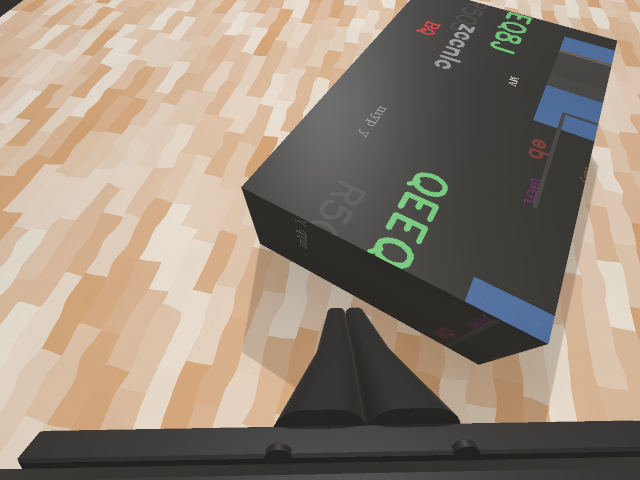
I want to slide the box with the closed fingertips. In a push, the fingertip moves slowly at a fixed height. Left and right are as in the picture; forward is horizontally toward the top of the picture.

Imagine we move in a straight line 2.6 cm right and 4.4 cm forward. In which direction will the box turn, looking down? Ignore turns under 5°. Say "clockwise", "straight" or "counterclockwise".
straight

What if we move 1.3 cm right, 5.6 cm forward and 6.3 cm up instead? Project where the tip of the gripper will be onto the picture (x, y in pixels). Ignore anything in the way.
(405, 35)

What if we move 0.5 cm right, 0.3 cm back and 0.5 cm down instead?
(358, 329)
